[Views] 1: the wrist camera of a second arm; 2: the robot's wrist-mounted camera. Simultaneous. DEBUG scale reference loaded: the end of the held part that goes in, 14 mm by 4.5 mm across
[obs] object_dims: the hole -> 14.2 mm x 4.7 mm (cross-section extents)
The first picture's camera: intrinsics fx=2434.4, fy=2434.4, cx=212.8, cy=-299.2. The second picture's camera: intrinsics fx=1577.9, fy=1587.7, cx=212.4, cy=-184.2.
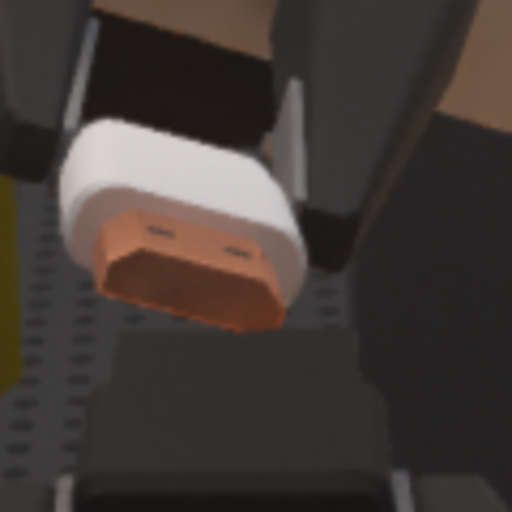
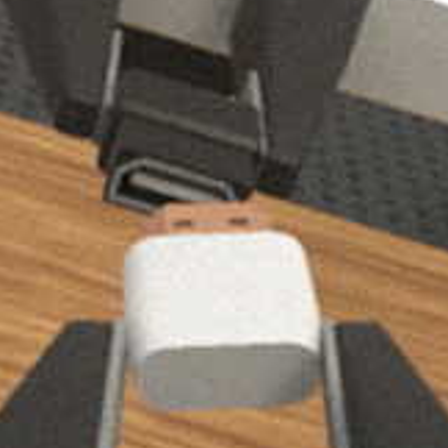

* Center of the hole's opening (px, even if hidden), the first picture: (237, 378)
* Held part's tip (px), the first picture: (195, 289)
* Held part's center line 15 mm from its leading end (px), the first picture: (180, 226)
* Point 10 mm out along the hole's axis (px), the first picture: (238, 317)
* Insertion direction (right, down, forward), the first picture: [-0.02, 0.18, -0.98]
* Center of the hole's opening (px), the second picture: (177, 194)
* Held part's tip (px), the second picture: (208, 220)
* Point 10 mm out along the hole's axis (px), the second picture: (174, 231)
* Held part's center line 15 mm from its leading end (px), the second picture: (218, 297)
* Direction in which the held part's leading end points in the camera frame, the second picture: [-0.07, -0.28, 0.96]
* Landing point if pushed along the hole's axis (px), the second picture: (208, 184)
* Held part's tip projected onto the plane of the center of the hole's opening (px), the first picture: (191, 347)

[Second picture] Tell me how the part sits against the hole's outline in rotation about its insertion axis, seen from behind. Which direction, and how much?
Counterclockwise, 18 degrees

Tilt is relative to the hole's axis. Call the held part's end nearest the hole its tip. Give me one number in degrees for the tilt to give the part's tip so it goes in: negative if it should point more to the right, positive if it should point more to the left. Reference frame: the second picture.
-5°

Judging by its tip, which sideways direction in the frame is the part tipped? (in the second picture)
Left

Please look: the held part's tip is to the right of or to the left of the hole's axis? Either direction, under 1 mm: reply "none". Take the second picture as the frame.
Right

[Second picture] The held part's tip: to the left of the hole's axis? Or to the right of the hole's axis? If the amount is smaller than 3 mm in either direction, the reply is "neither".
Right

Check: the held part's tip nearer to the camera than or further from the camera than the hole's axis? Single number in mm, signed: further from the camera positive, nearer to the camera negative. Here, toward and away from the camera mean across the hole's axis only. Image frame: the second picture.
-1

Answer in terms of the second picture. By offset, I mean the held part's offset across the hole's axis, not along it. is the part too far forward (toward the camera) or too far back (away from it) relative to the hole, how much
too far forward, 1 mm

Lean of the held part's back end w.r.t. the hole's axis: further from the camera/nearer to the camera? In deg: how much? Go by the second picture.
Further, 6°

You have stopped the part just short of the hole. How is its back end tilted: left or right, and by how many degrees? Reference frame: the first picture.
Left, 6°

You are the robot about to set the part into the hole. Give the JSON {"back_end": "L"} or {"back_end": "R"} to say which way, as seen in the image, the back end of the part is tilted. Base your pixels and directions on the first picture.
{"back_end": "L"}

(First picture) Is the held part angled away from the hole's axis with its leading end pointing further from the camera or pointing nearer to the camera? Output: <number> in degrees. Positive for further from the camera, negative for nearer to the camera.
-5
